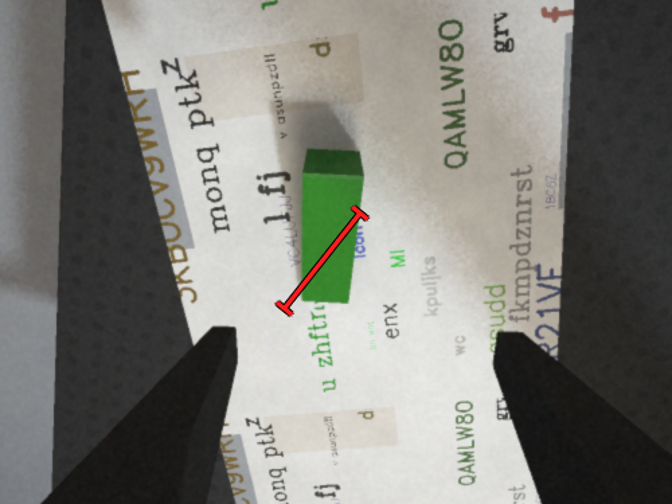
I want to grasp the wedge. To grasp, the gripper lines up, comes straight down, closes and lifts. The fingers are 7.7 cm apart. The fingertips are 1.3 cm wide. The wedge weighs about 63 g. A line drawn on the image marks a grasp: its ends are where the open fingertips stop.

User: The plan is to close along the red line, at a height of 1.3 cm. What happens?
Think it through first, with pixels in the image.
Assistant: Open fingertips: [284, 308] and [360, 213]
Way in: a finger hits the wedge at [358, 217].
Answer: A finger hits the wedge on the way in.
